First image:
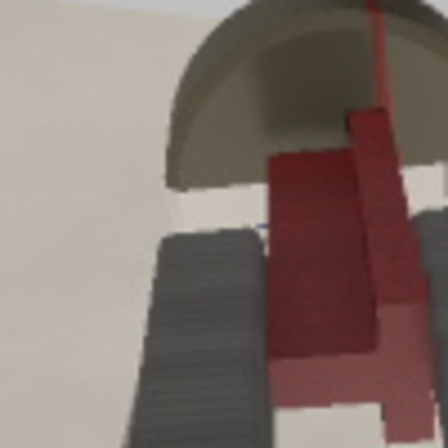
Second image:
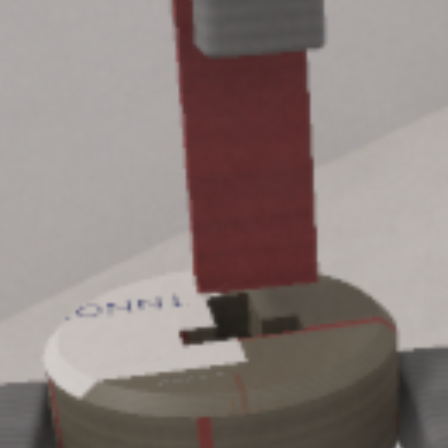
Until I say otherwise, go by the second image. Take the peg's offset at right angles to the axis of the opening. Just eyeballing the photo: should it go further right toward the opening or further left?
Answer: It should go further left.

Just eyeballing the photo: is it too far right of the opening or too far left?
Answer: It's too far right.

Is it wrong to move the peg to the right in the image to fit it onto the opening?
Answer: Yes
